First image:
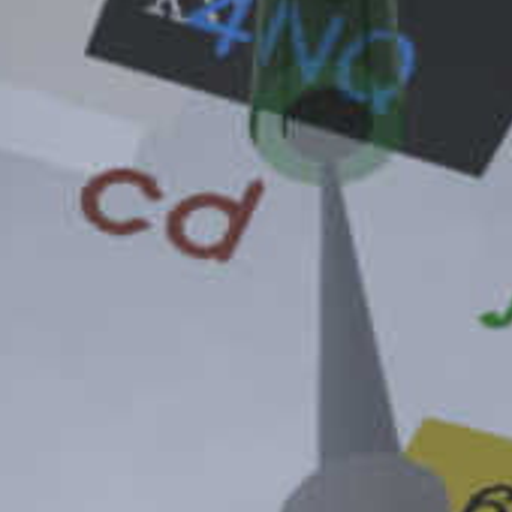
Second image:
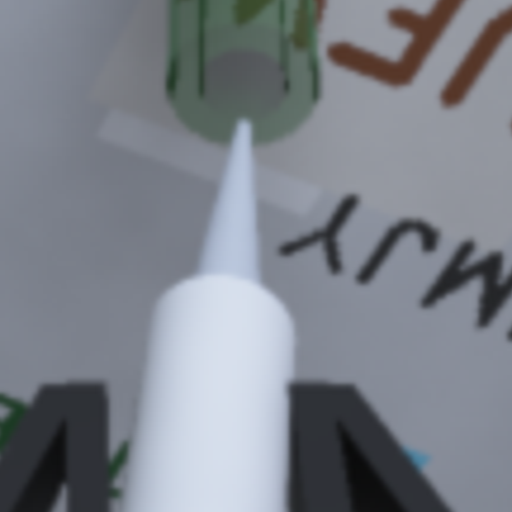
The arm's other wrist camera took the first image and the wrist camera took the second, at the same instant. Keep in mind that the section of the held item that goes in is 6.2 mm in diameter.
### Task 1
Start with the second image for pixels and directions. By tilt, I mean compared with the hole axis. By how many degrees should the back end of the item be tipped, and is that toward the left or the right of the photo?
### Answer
4°, toward the right.
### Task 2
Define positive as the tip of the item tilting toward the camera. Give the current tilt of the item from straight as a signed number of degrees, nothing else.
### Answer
-6
